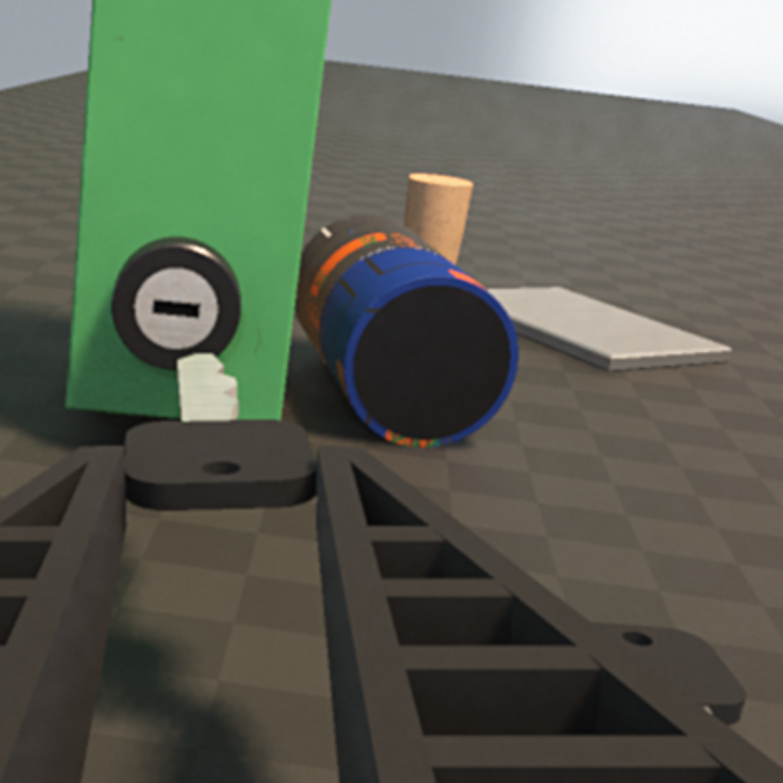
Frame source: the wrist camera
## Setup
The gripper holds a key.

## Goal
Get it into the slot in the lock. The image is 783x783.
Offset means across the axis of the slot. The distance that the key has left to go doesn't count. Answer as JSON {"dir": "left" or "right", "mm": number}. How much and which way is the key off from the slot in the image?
{"dir": "right", "mm": 4.6}
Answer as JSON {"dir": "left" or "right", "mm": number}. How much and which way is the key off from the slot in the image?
{"dir": "right", "mm": 4.6}
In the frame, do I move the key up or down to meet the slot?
down
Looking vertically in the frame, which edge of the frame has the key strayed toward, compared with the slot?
The top edge
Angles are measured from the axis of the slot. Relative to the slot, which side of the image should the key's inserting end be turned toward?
Right
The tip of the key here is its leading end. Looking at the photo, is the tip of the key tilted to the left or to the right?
To the left.
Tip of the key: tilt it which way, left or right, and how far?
3° to the right
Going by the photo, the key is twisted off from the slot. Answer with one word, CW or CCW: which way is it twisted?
CCW
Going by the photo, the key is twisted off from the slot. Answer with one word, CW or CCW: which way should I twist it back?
CW
